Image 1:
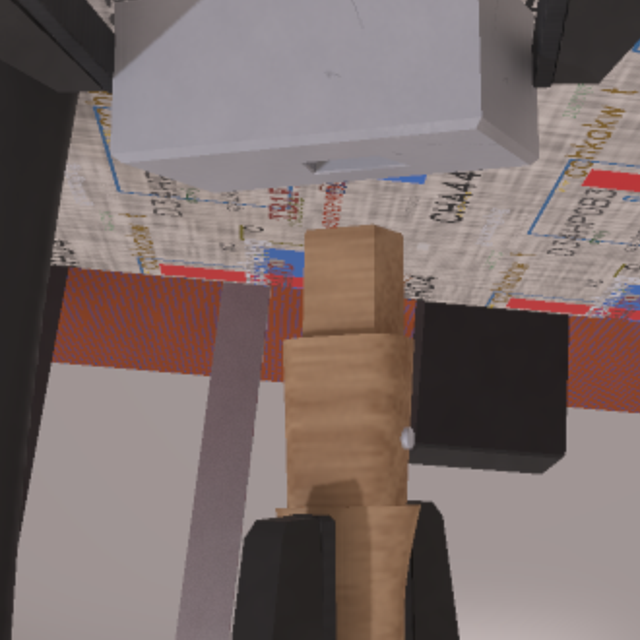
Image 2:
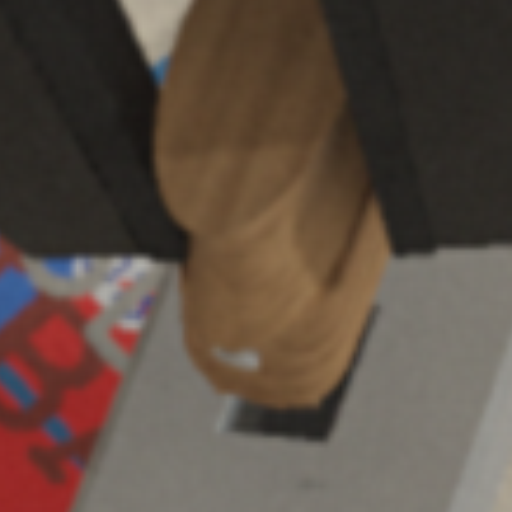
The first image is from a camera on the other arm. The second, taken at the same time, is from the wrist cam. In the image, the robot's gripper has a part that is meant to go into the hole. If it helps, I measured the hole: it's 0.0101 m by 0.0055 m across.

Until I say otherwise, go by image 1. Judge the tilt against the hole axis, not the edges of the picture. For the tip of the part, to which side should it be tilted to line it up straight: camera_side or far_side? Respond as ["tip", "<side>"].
["tip", "camera_side"]

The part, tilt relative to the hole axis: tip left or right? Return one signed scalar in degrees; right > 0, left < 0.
0.9

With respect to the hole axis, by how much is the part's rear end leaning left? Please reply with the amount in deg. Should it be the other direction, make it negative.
0.9
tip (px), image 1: (349,232)
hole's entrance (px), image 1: (350,164)
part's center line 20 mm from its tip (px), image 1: (347,438)
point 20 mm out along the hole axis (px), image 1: (352,367)
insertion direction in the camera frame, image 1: [-0.03, -0.98, 0.19]
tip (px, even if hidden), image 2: (294,324)
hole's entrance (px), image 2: (302,357)
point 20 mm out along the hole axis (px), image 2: (268,257)
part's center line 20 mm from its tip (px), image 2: (285,229)
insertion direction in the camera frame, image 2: [-0.03, 0.22, 0.97]
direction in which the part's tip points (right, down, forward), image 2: [-0.09, 0.19, 0.98]
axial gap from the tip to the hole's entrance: 6.8 mm
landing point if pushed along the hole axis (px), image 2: (305,356)
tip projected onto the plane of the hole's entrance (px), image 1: (349,164)
